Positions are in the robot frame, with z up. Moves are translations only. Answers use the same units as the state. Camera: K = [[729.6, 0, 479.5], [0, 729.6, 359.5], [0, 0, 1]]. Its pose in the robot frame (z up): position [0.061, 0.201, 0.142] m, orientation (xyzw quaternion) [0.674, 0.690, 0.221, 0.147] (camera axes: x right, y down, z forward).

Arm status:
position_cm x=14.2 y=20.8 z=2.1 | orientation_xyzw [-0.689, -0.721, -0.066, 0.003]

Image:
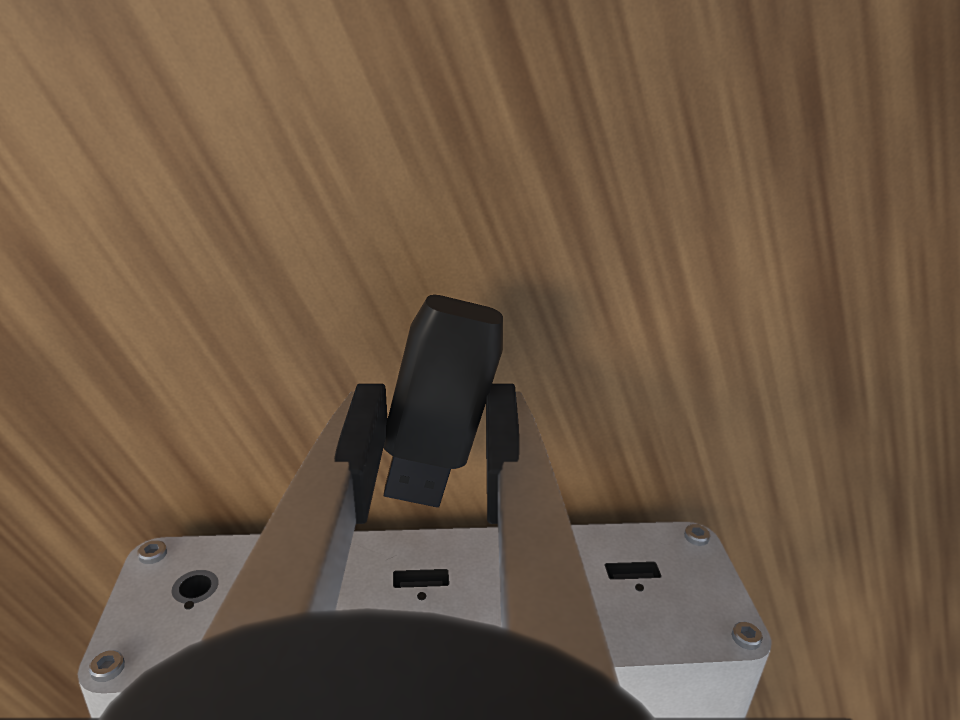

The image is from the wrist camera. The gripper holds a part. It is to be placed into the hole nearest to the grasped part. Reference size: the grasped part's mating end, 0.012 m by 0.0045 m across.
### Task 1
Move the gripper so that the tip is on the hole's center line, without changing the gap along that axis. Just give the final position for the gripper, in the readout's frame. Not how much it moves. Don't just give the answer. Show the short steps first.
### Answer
Now at x=14.2 y=20.8 z=2.1
Move by x=0.0 y=0.2 z=0.0
x: 14.2 + 0.0 = 14.2
y: 20.8 + 0.2 = 21.0
z: 2.1 + 0.0 = 2.1
Answer: x=14.2 y=21.0 z=2.1
